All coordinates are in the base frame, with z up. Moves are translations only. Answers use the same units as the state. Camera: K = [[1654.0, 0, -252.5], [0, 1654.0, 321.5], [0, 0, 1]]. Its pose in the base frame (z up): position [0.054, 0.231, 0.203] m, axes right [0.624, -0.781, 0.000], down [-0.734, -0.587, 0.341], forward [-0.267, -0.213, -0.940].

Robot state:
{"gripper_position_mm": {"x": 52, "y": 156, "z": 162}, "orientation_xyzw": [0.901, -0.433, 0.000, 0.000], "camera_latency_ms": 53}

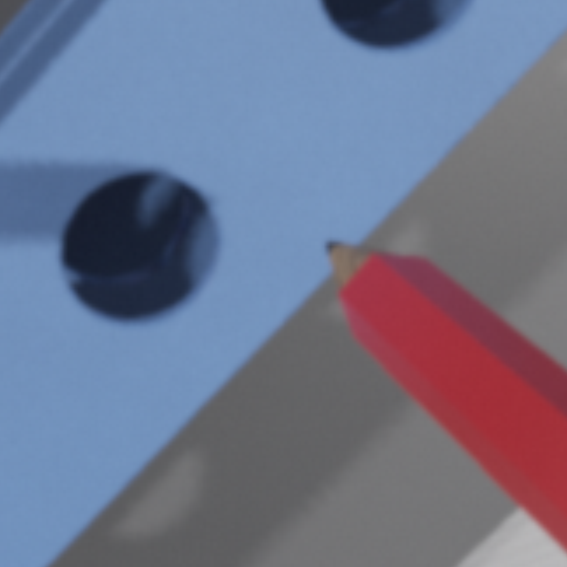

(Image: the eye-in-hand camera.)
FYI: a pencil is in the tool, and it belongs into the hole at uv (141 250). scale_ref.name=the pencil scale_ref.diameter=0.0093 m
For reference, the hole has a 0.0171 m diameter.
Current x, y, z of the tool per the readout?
{"x": 52, "y": 156, "z": 162}
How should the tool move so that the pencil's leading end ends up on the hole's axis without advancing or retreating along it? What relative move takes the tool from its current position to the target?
{"x": -13, "y": 8, "z": 0}
